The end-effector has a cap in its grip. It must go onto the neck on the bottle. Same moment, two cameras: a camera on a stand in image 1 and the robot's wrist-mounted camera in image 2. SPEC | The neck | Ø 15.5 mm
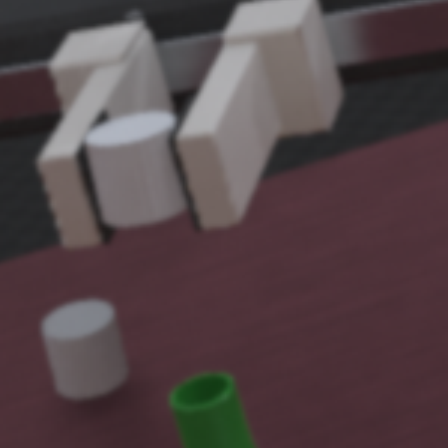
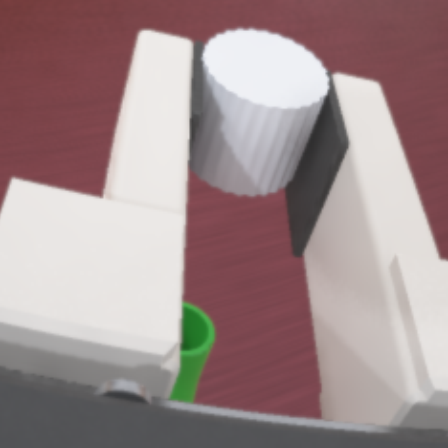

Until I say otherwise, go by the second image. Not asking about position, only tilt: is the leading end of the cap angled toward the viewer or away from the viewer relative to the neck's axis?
Away
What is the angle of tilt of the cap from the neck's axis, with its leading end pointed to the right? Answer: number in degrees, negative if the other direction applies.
0
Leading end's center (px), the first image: (148, 208)
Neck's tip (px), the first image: (201, 390)
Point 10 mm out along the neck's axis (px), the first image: (190, 352)
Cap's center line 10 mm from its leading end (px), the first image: (138, 166)
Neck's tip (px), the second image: (179, 327)
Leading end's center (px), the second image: (238, 153)
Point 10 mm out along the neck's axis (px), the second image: (190, 295)
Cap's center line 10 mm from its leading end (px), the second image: (252, 109)
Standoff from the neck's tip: 47 mm
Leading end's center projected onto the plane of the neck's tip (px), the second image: (178, 327)
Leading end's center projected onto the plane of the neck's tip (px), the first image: (202, 390)
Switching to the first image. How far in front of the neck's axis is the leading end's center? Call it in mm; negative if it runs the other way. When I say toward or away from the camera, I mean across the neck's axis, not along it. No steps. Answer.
0
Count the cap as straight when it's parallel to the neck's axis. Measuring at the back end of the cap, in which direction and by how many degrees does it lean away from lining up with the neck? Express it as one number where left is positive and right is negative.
-3°
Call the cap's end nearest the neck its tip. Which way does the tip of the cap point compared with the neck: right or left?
Left
